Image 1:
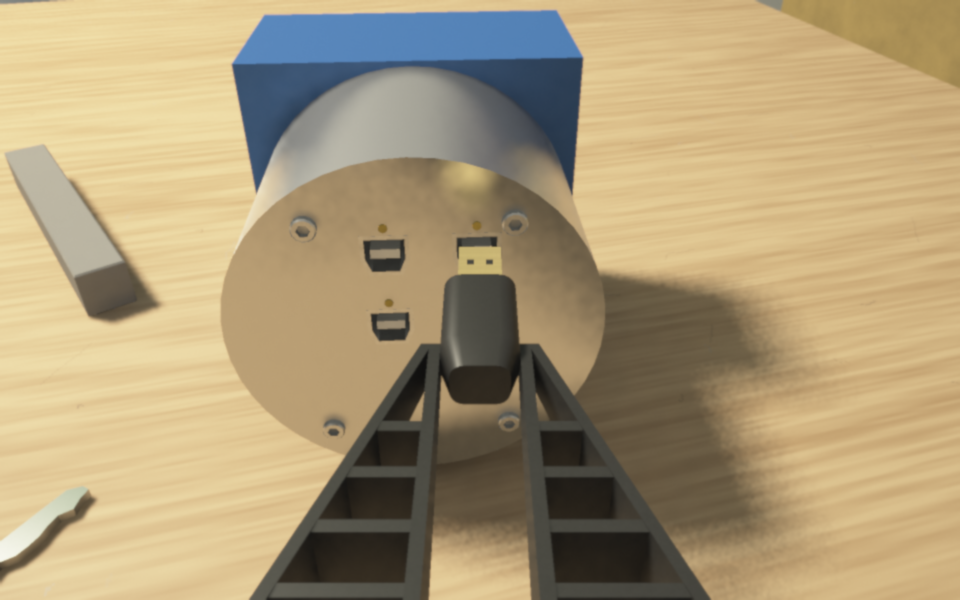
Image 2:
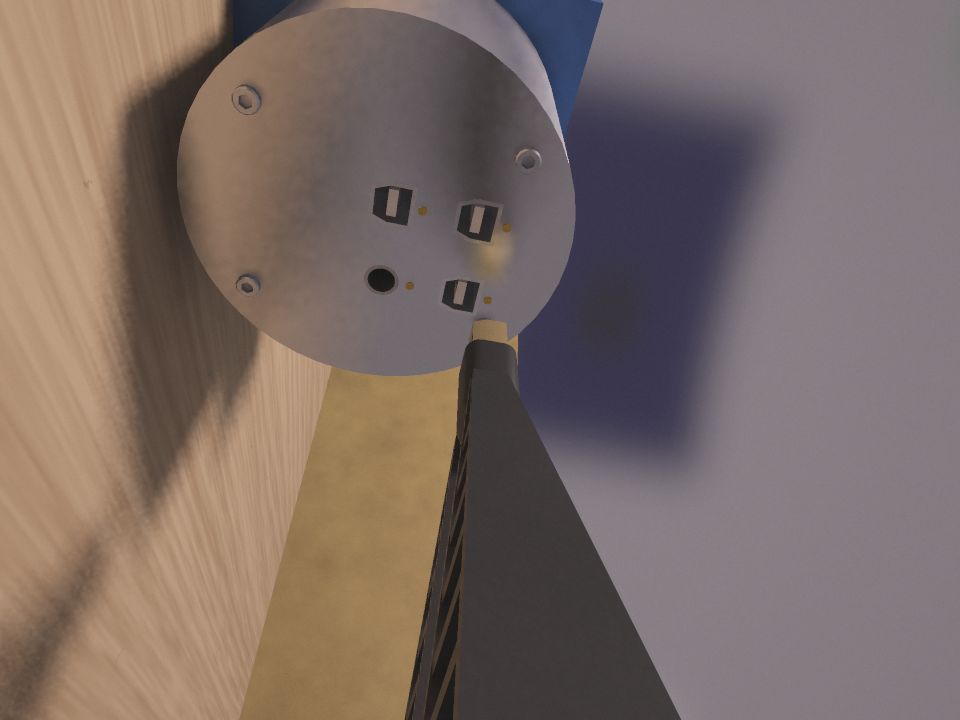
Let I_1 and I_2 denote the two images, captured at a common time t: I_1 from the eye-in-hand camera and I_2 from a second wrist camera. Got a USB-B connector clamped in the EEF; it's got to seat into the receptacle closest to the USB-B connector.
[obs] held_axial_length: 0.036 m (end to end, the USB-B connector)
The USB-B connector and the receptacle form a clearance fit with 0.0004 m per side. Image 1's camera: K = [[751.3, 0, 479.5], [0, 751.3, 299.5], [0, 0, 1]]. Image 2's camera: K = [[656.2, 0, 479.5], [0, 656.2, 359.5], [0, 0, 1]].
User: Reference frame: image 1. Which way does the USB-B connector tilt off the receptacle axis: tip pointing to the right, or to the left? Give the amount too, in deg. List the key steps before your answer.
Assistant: Tip at (480, 262)
30 mm back along its center line: (480, 360)
If it were straight, that would be at (491, 360)
The difference has a component of 11.3 px to the left
At about 6.12 px/mm, that's 11.3 / 6.12 = 1.8 mm
Its back end leans asin(1.8 / 30) = 3° that way, so its tip points to the right
Answer: Right, 3 degrees

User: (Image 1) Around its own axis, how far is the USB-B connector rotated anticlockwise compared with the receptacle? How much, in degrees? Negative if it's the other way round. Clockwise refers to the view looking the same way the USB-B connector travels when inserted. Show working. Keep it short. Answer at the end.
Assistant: Across its tip, its midline runs from (459, 262) to (500, 262)
Matched to the receptacle, that would run from (459, 262) to (500, 262)
So it's rolled about 0°
Answer: 0

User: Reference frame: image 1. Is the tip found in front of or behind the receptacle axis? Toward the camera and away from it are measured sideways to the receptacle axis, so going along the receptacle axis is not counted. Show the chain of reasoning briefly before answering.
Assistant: Image 1: tip at (480, 262), receptacle at (476, 252)
Image 2: tip at (486, 334), receptacle at (460, 294)
Let g be the gap along the axis, d the offset away from image 1's camera, and s the offset to the right in image 1
s ≈ 0.4 mm
In image 1 it looks 1.9 mm out along the axis: 0.52 g + 0.85 d = 1.9
In image 2 it looks 6.6 mm across the axis (right is positive): -1.0 d - 0.04 s = 6.6
Solving: g = 14.5 mm, d = -6.6 mm
Answer: In front
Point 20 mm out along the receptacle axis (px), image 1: (482, 306)
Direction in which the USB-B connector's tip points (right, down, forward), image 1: [0.00, -0.57, 0.82]
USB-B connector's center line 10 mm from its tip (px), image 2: (487, 359)
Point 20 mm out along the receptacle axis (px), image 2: (456, 344)
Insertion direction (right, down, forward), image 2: [0.01, -0.62, 0.78]
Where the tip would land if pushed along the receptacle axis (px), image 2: (487, 299)
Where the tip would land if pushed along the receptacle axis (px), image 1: (475, 226)
